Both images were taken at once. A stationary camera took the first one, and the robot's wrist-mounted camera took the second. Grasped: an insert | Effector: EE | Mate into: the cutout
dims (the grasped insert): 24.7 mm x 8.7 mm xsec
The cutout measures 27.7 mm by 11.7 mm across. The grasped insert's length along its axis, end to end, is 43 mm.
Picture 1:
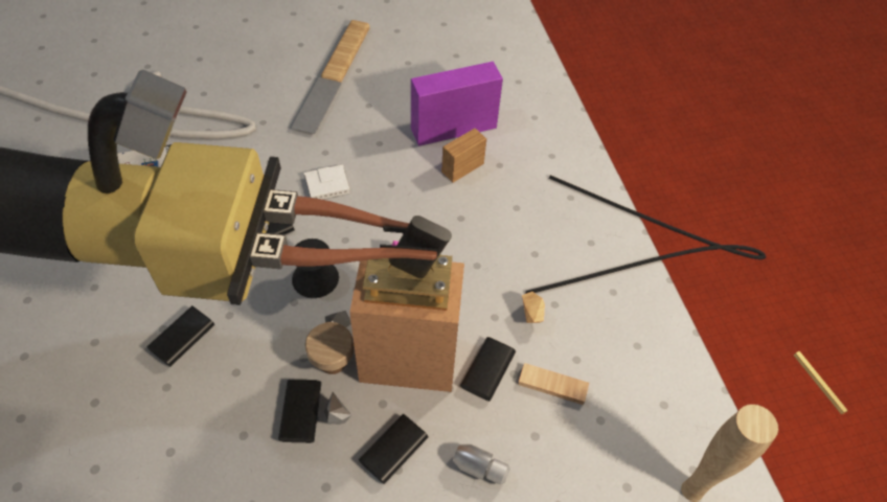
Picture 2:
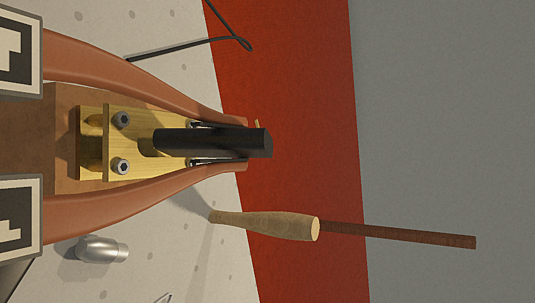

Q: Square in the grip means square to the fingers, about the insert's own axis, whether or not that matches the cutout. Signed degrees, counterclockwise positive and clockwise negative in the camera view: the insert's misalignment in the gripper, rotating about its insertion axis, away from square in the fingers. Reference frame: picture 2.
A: -11°

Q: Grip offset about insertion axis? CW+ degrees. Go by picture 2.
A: +11°

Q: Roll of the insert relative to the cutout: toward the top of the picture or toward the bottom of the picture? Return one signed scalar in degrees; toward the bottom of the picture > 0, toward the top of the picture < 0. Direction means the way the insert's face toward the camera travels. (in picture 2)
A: -11

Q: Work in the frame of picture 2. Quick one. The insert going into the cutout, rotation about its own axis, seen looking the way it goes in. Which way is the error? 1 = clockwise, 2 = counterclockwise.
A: 1

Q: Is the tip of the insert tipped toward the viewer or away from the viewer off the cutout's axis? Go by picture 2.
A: toward

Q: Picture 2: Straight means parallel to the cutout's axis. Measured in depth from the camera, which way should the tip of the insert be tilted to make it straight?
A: Away from the camera
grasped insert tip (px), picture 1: x=407, y=266
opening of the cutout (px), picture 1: x=410, y=270
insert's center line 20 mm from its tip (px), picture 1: x=418, y=249
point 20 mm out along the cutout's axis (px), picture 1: x=410, y=251
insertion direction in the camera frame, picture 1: [-0.03, 0.57, 0.82]
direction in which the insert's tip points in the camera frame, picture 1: [-0.35, 0.51, 0.78]
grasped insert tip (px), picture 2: x=166, y=143
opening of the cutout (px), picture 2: x=162, y=143
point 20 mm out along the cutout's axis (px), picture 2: x=199, y=143
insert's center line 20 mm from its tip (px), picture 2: x=212, y=143
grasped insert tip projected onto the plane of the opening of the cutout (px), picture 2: x=159, y=143
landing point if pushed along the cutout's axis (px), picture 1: x=407, y=270

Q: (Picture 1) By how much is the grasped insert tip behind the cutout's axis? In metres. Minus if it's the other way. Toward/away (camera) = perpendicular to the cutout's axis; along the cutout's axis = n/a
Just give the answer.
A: 0.0002

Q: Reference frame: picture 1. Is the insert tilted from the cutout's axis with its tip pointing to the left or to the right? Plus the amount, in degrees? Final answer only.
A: 19 degrees left

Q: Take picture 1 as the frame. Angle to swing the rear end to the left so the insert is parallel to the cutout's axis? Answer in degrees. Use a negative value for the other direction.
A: 19
